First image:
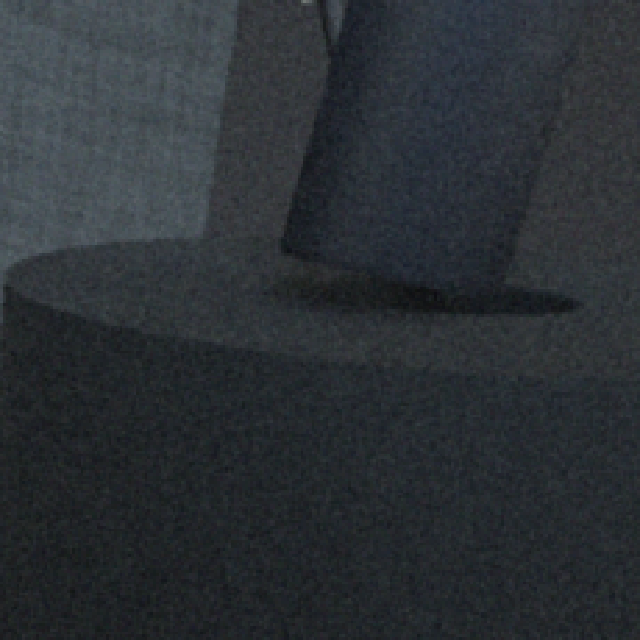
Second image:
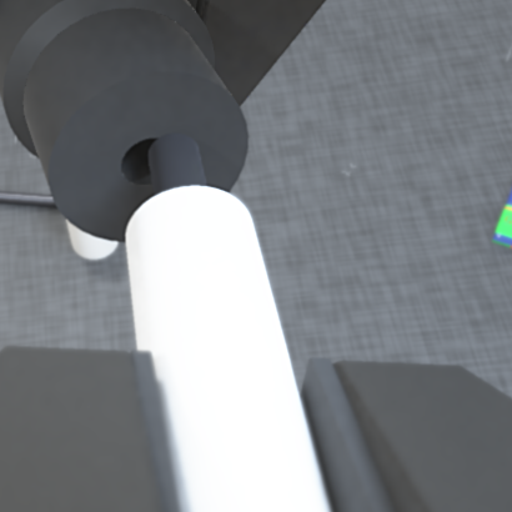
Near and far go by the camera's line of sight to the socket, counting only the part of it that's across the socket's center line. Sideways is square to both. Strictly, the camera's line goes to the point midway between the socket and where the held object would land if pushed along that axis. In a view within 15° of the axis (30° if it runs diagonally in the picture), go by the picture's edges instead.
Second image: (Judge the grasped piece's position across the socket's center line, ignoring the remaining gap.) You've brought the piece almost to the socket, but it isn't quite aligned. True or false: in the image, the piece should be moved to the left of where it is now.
True
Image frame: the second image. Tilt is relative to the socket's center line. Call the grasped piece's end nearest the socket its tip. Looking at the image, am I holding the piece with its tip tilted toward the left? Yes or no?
No
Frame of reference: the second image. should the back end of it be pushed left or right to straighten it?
right
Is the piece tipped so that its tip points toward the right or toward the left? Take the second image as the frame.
Its tip points toward the right.
